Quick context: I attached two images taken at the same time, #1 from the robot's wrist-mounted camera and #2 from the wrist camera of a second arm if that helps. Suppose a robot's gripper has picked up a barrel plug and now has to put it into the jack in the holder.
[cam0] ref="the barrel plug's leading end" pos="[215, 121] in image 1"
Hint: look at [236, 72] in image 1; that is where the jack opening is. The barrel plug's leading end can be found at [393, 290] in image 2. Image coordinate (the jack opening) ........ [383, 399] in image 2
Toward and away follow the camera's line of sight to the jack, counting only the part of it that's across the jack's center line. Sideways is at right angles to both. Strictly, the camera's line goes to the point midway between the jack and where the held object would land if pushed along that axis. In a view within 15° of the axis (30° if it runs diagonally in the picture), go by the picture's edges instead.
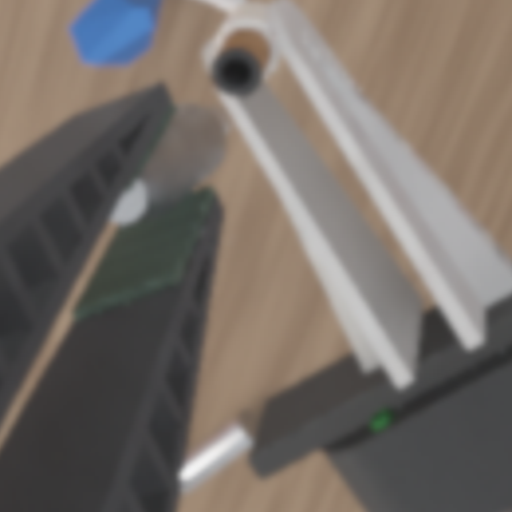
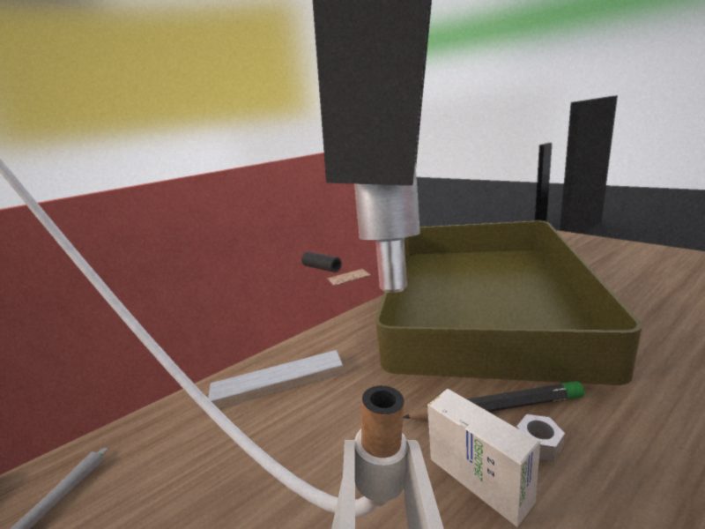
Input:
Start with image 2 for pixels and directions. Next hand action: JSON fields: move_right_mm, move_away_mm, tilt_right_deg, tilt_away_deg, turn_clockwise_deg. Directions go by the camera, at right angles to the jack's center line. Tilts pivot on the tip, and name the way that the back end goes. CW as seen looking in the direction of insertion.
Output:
{"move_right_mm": -1.1, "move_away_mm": -0.6, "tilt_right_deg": 7, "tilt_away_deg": -9, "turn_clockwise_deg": 0}
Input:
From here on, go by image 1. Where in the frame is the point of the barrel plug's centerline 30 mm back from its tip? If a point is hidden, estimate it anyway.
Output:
[139, 180]
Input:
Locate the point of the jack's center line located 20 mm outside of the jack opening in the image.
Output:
[217, 112]
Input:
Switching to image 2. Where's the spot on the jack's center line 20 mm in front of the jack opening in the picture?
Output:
[386, 319]
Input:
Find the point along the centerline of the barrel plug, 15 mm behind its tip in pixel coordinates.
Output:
[387, 215]
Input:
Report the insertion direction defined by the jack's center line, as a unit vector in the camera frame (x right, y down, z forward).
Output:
[-0.01, 0.94, 0.33]
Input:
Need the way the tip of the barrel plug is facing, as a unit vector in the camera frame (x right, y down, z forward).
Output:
[0.10, 0.98, 0.17]
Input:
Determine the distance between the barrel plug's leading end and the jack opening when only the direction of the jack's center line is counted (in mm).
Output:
26.3 mm
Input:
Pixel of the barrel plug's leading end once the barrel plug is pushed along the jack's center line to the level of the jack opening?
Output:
[388, 398]
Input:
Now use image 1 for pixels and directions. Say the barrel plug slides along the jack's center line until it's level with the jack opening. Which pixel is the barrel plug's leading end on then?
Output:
[240, 67]
